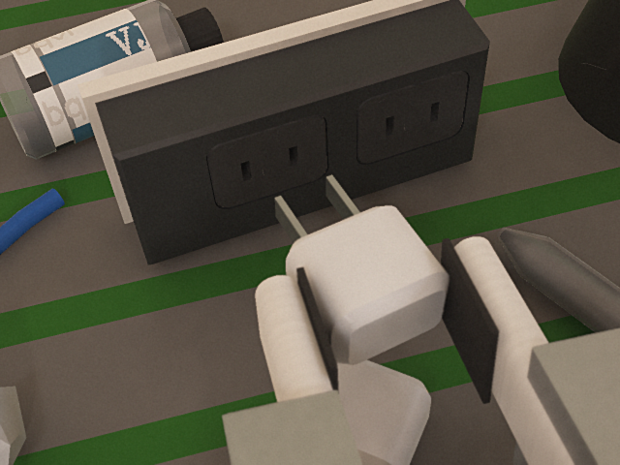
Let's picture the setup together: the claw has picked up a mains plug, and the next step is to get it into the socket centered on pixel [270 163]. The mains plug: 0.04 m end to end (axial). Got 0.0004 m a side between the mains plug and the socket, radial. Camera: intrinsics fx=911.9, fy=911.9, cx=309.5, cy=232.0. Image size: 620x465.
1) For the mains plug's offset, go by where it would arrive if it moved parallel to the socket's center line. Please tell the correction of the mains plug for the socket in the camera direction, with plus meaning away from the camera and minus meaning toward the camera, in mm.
+15.9 mm
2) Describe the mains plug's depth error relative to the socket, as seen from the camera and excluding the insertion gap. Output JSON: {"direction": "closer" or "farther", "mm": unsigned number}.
{"direction": "closer", "mm": 15.9}
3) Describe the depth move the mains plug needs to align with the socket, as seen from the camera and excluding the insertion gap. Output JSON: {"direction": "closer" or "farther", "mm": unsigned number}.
{"direction": "farther", "mm": 15.9}
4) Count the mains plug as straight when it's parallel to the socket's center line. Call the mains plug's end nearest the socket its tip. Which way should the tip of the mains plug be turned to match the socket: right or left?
Right
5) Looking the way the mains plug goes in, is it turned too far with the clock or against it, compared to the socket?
With it
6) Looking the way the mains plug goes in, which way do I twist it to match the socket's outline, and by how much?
Counterclockwise, 3°
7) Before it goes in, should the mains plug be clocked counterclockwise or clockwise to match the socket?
counterclockwise
